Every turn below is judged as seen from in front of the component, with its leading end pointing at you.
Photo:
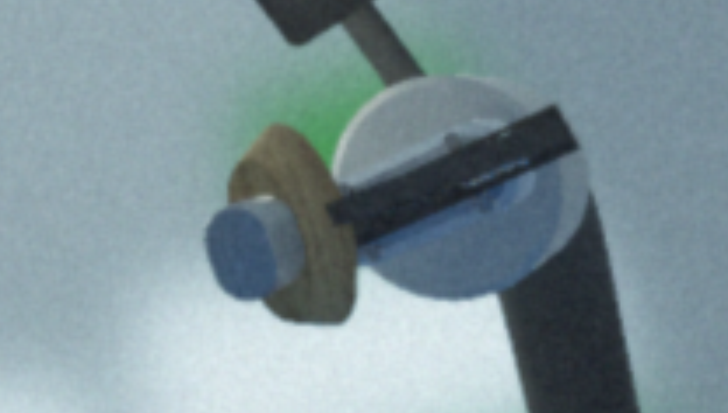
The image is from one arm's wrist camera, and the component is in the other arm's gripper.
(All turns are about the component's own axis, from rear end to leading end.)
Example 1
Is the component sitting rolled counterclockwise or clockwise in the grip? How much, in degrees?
9 degrees clockwise
